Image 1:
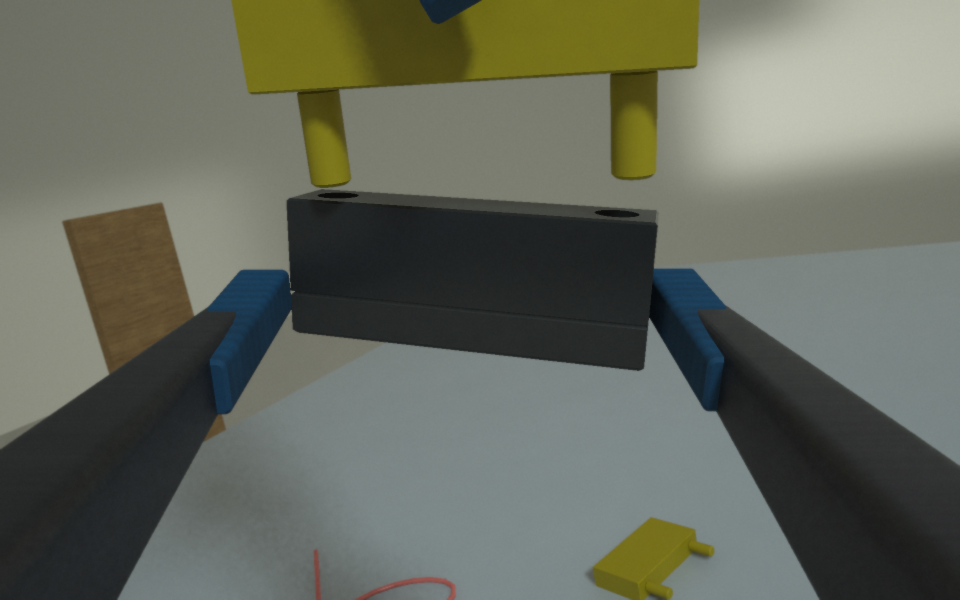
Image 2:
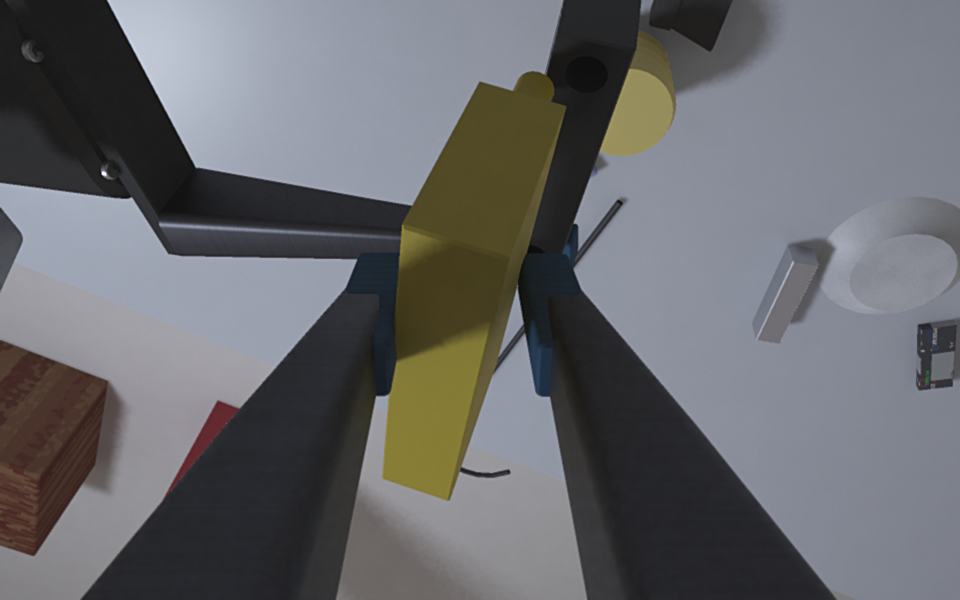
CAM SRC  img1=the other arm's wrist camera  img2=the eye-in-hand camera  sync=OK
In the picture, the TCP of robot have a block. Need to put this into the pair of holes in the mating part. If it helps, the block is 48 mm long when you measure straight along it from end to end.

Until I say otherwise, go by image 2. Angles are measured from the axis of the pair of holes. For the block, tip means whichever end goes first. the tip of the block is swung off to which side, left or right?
right
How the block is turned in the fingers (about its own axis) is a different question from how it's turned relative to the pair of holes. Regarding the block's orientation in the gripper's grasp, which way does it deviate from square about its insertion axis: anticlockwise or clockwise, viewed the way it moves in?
Clockwise
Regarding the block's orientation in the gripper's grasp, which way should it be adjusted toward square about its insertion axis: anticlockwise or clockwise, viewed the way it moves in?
Anticlockwise
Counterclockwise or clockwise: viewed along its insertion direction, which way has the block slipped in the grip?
It has slipped clockwise in the grip.
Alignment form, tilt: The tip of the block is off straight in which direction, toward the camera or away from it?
The tip is off straight by 5° away from the camera.
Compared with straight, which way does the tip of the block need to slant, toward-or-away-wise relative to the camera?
Toward the camera
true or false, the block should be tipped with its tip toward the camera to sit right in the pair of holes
true
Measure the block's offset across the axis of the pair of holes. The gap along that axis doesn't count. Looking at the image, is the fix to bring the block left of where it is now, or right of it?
The fix is to bring it right.
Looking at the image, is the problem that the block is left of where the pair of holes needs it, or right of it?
It's left of it.
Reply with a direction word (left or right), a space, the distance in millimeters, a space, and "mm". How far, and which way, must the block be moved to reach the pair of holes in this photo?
right 7.5 mm
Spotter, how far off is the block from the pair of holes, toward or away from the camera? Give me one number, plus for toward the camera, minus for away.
-2.1 mm
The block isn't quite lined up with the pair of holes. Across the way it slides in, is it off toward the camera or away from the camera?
away
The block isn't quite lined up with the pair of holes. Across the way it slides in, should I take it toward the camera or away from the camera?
toward
